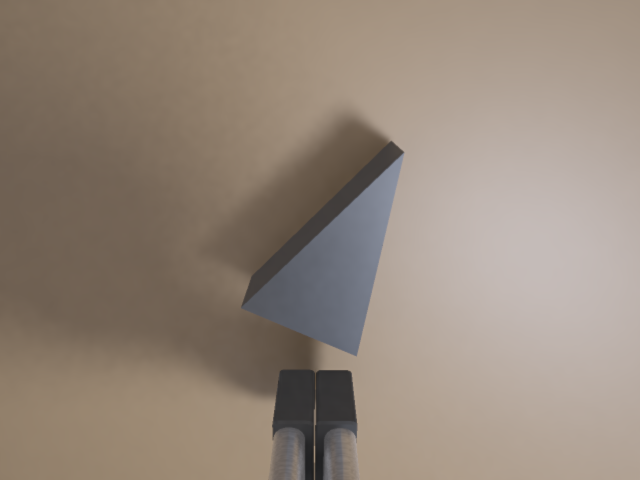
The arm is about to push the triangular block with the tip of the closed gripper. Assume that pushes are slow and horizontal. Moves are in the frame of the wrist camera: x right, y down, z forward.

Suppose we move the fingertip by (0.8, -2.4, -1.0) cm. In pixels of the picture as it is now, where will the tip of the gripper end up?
(345, 329)

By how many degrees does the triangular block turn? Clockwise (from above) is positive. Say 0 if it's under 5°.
-28
